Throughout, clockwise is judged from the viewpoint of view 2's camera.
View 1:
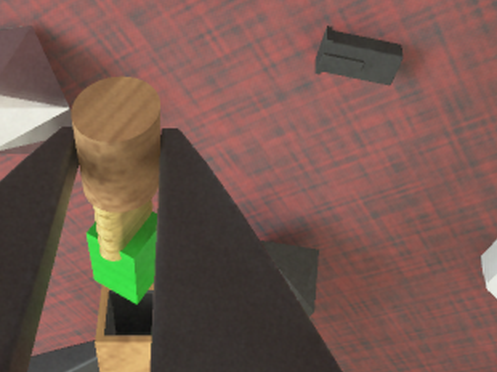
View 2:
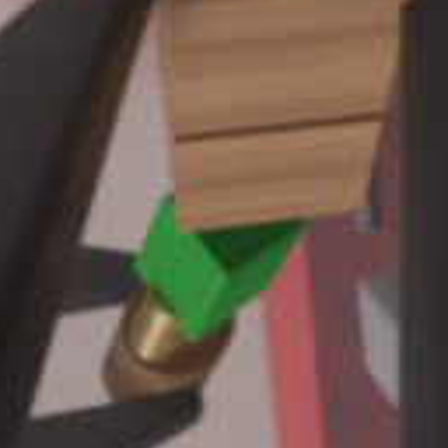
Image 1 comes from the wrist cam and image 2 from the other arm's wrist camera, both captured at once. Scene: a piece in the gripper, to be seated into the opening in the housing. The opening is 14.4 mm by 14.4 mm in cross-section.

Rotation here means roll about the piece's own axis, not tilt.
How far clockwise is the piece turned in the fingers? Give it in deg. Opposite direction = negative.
-31.3
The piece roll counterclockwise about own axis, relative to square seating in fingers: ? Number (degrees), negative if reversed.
+31.3
